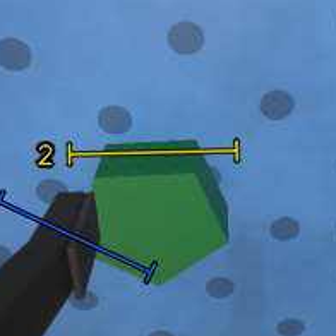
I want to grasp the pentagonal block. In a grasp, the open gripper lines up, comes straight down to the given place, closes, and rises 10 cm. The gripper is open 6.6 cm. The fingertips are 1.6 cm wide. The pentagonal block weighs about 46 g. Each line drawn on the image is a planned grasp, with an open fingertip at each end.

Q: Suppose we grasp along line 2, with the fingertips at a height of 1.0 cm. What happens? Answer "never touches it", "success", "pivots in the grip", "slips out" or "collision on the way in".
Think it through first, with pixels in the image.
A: Open fingertips: [69, 154] and [236, 150]
Way in: clear.
The fingers overlap it by 1.1 cm from their tips.
Width at the pads: 4.0 cm
Once gripped, the pads press on it about 20° from head-on.
Weight: about 46 g
Center of mass: [154, 208], 2.5 cm horizontally from the middle of where it's gripped
The pads can hold that.
Answer: success
